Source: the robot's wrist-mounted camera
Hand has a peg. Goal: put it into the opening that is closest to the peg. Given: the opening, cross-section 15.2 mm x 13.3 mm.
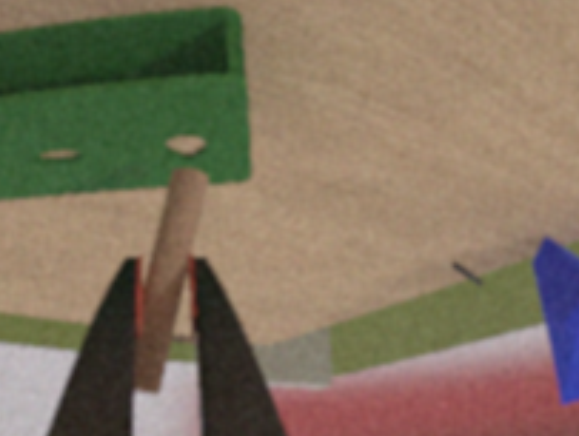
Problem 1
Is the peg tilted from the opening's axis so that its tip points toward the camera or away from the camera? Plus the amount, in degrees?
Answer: Toward, 1°

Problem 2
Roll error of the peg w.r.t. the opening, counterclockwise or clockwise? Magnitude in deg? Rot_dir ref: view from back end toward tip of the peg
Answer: Unclear from this view: probably between 15° clockwise and 16° counterclockwise. I'd look again from closer, or from another side.

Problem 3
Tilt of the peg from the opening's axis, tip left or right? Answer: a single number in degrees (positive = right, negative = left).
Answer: 13

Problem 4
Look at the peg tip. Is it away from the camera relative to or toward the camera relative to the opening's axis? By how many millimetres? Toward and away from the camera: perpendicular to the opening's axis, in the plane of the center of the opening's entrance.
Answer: Toward, 0.2 mm

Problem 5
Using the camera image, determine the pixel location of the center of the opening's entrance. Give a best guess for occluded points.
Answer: (186, 147)

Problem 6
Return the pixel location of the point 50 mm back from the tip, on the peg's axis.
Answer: (153, 331)

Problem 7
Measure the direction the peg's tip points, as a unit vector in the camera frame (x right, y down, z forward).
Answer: [0.22, -0.94, 0.26]

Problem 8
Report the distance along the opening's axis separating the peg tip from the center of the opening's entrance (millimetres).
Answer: 10.7 mm

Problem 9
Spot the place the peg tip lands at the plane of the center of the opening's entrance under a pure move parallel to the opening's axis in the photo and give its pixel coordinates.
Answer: (189, 146)

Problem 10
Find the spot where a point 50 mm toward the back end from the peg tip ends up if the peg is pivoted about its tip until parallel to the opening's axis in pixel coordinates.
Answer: (193, 334)
